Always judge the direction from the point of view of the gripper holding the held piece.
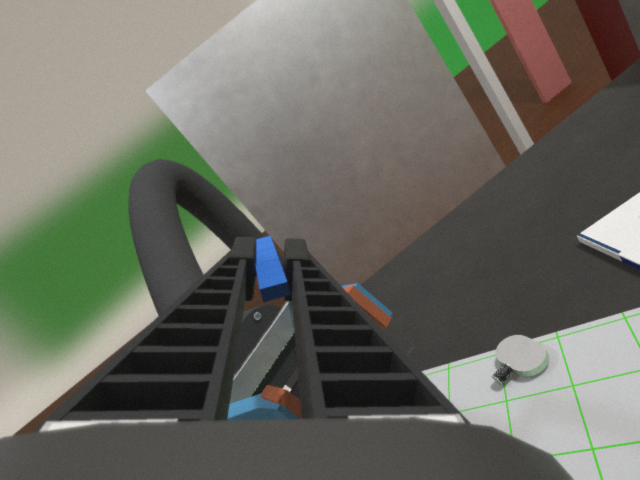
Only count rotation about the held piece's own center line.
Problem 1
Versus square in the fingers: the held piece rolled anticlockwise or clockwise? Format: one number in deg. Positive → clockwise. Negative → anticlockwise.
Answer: -15.7
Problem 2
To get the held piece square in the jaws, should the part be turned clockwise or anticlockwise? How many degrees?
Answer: 15.7° clockwise
